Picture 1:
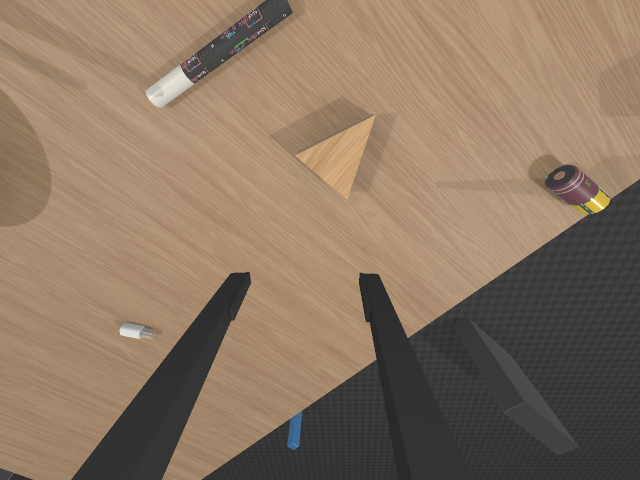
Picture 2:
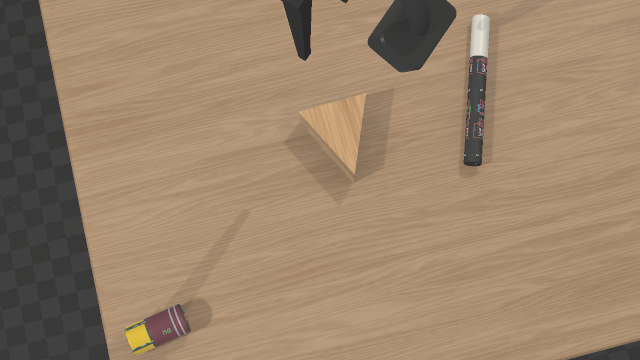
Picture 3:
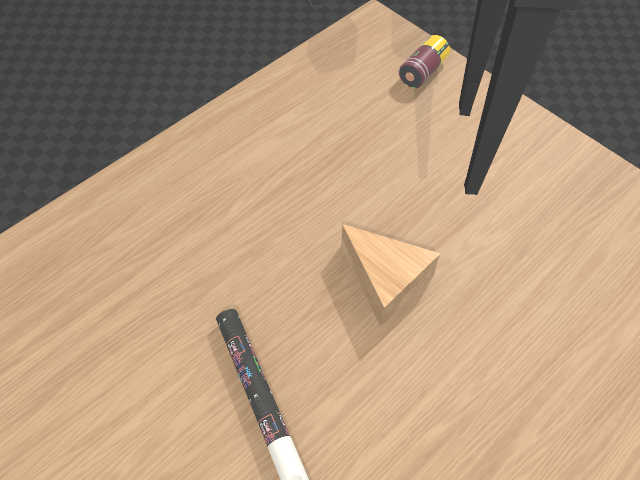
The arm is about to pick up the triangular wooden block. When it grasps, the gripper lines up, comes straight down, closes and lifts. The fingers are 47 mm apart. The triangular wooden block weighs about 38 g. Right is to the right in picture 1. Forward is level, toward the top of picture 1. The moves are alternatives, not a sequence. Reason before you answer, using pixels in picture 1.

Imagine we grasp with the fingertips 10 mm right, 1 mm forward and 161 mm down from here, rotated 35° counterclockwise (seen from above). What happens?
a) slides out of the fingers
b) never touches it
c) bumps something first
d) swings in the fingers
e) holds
Open fingertips: (308, 196) and (348, 168)
Their height above the table: 15 mm
Way in: a finger hits the triangular wooden block at (347, 169).
Answer: c

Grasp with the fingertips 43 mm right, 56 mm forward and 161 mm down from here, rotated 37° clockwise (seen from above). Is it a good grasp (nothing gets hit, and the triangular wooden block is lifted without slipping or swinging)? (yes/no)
Open fingertips: (344, 104) and (385, 139)
Their height above the table: 15 mm
Way in: clear.
The fingers overlap it by 15 mm from their tips.
Width at the pads: 9 mm
Once gripped, the pads press on it about 25° from head-on.
Weight: about 38 g
Center of mass: (338, 156), 37 mm horizontally from the middle of where it's gripped
The pads can hold that.
Answer: yes

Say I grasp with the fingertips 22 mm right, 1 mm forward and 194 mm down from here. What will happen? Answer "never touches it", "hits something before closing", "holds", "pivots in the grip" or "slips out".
Open fingertips: (317, 176) and (360, 176)
Their height above the table: -18 mm
Way in: a finger hits the table at (363, 177).
Answer: hits something before closing

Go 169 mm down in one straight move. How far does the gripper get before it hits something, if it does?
Path of the gripper's tip: (304, 277) to (318, 182)
Height above the table: 176 mm to 7 mm
After 147 mm, a finger hits the triangular wooden block at (343, 185).
Answer: About 147 mm

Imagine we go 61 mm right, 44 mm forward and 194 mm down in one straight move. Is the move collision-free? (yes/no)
Path of the gripper's tip: (304, 277) to (379, 133)
Height above the table: 176 mm to -18 mm
After 157 mm, a finger hits the triangular wooden block at (342, 154).
Answer: no

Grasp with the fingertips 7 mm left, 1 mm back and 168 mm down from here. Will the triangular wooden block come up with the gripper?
Open fingertips: (288, 183) and (334, 183)
Their height above the table: 8 mm
Way in: a finger hits the triangular wooden block at (335, 186).
Answer: No
